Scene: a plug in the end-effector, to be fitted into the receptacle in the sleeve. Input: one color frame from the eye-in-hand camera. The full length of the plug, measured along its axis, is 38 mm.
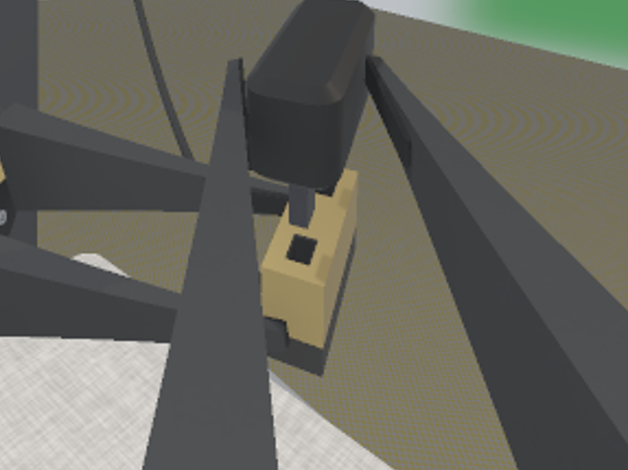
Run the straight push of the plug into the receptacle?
Yes. It's lined up and straight, so guide it straight in.

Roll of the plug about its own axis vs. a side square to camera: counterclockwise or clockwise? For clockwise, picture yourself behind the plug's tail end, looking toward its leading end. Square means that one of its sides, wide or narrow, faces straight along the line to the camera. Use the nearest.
clockwise

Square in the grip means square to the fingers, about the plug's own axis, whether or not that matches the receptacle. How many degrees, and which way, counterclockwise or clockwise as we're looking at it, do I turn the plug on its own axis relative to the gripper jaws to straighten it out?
23 degrees counterclockwise

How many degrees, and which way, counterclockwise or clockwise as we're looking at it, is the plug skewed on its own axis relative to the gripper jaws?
23 degrees clockwise
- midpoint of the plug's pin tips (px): (314,185)
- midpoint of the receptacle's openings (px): (314,214)
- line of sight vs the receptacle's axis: 49°
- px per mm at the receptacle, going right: 4.4
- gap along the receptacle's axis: 8 mm
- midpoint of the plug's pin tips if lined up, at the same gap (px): (314,185)
